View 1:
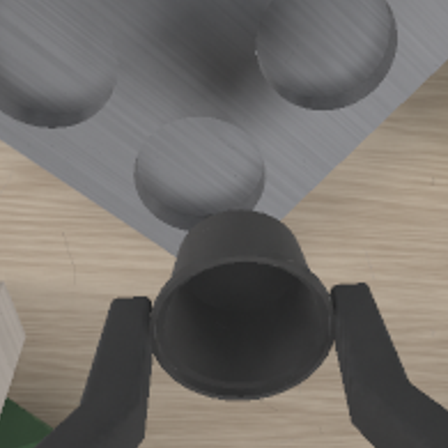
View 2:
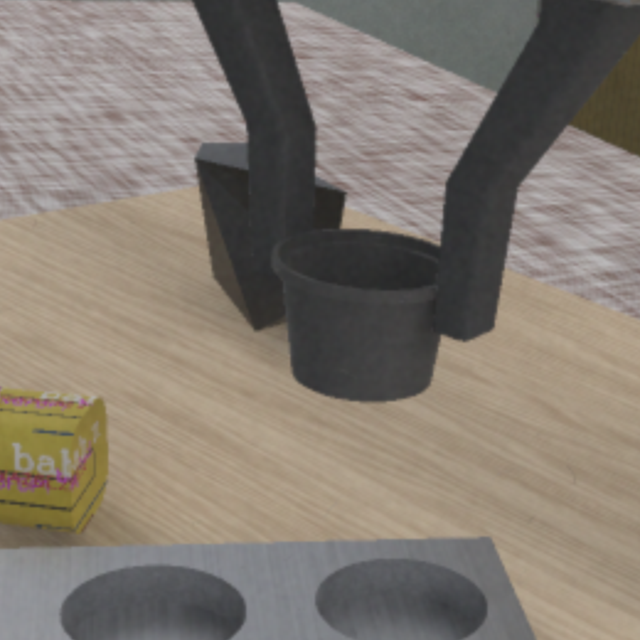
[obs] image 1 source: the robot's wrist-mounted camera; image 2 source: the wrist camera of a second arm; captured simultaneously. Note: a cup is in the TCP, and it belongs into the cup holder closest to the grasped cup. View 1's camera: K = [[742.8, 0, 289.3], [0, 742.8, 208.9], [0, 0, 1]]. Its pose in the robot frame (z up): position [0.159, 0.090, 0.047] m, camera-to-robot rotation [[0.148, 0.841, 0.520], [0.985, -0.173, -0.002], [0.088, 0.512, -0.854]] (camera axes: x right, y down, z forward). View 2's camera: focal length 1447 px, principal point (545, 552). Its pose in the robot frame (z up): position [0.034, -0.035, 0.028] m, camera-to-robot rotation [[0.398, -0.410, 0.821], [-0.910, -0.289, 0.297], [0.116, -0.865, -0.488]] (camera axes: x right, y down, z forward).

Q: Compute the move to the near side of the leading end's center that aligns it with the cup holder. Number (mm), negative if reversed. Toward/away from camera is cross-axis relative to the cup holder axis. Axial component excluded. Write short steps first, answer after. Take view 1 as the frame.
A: View 1: leading end at (239, 263), cup holder at (200, 177)
View 2: leading end at (362, 373), cup holder at (402, 601)
Let g be the gap along the axis, d the offset away from view 1's camera, and s the offset to the right in view 1
s ≈ 8.4 mm
In view 1 it looks 16.5 mm out along the axis: 0.48 g + 0.88 d - 0.04 s = 16.5
In view 2 it looks 39.2 mm out along the axis: 0.85 g + 0.42 d + 0.32 s = 39.2
Solving: g = 45.9 mm, d = -5.9 mm
=> -5.9
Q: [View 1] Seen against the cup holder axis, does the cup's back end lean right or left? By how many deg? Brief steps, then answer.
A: Leading end at (239, 263)
20 mm back along its center line: (243, 330)
If it were straight, that would be at (243, 330)
The difference has a component of 0.0 px left
At about 5.84 px/mm, that's 0.0 / 5.84 = 0.0 mm
Its back end leans asin(0.0 / 20) = 0° that way
=> 0°
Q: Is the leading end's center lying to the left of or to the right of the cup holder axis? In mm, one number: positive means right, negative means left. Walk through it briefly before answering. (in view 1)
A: Leading end at (239, 263), cup holder at (200, 177)
Gap along the axis ≈ 45.7 mm
Pushed straight in, it lands at (234, 157)
Its miss has a component of 34.0 px right
Scale that way ≈ 4.04 px/mm
Offset = 34.0 / 4.04 = 8.4 mm
=> 8.4
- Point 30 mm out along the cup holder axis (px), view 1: (198, 243)
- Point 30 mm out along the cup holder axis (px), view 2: (413, 460)
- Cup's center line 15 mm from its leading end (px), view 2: (366, 291)
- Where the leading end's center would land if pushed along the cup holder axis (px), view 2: (349, 596)
